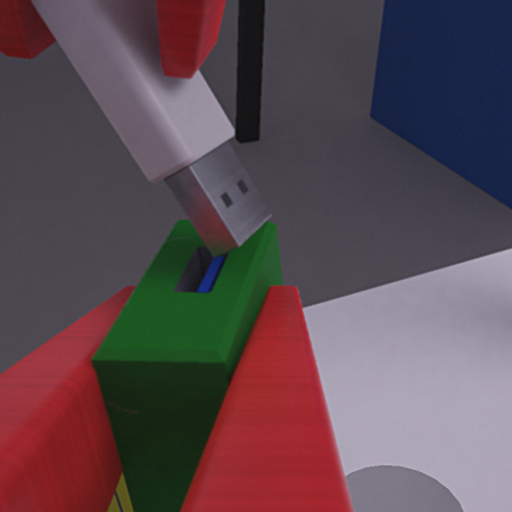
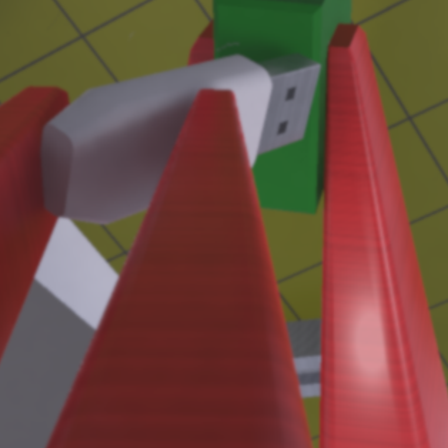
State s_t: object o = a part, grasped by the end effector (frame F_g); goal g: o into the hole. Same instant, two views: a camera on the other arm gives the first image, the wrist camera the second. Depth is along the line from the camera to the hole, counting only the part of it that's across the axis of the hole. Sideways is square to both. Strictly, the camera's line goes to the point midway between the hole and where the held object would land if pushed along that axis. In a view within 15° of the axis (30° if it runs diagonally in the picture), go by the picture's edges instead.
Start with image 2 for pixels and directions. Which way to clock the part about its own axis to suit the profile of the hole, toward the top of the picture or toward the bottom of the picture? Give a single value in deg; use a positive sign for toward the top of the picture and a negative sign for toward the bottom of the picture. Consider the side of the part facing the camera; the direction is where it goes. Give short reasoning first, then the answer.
Across its tip, its midline runs from [291, 132] to [309, 58]
Matched to the hole, that would run from [296, 135] to [304, 55]
So it's rolled about 9° toward the bottom of the picture
Answer: 9
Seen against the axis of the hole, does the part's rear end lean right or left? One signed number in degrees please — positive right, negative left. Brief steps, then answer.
Tip at [300, 95]
30 mm back along its center line: [140, 144]
If it were straight, that would be at [250, 213]
The difference has a component of 130.0 px left
At about 8.62 px/mm, that's 130.0 / 8.62 = 15.1 mm
Its rear end leans asin(15.1 / 30) = 30° that way, so its tip points right
Answer: -30
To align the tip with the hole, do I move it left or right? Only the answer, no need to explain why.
Left
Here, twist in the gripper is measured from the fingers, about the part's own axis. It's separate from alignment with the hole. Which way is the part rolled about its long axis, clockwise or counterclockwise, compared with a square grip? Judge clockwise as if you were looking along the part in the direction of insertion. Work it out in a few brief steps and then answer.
Across its tip, its midline runs from [291, 132] to [309, 58]
Square in the fingers, that would run from [300, 136] to [300, 54]
So it's rolled about 16° clockwise
Answer: Clockwise
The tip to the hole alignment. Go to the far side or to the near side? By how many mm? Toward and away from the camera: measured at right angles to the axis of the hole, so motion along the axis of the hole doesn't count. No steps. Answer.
Far side, 5.0 mm
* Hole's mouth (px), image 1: [203, 268]
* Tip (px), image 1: [244, 236]
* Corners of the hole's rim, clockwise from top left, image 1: [196, 246], [232, 246], [211, 293], [172, 292]
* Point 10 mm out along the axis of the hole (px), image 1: [192, 201]
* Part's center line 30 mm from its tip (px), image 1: [115, 29]
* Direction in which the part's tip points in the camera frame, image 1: [0.47, 0.82, 0.33]
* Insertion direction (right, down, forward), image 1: [0.00, 0.83, 0.56]
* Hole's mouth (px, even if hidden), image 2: [269, 101]
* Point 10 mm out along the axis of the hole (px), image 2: [252, 134]
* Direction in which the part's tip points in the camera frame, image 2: [0.57, -0.20, 0.79]
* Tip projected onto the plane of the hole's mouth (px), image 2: [305, 85]
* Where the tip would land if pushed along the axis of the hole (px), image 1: [247, 257]
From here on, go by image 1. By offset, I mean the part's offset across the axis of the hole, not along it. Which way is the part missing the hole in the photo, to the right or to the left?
It's missing it to the right.
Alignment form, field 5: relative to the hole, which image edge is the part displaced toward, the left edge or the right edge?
Right edge
